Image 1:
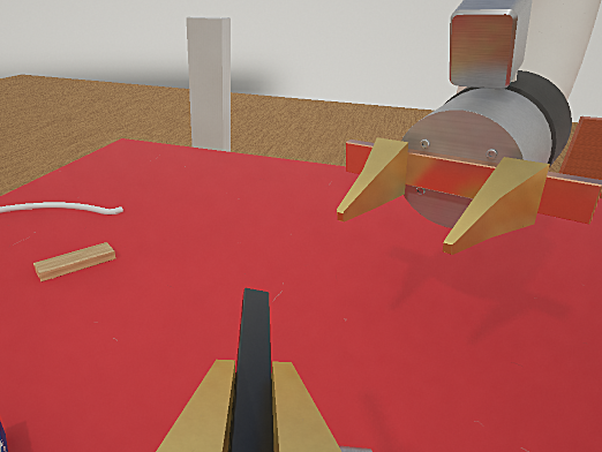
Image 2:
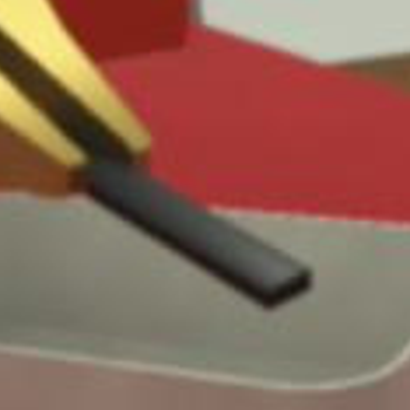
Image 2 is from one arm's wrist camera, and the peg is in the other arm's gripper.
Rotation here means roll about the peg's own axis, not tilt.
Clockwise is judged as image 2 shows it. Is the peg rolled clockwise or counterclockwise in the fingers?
Counterclockwise
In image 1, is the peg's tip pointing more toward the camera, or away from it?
Away
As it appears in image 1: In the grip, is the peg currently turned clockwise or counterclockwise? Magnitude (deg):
10 degrees clockwise
